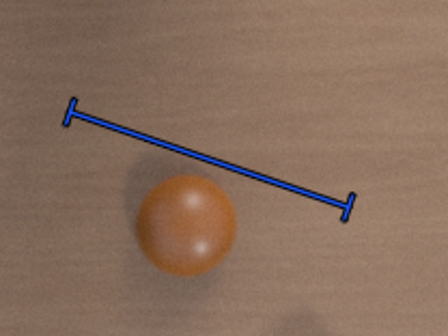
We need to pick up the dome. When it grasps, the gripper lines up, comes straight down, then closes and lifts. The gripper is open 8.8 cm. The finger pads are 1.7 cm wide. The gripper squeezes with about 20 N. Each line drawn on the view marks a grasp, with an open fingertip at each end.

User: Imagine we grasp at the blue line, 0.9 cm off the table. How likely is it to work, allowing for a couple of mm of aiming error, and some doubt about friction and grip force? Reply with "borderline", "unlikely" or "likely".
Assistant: unlikely
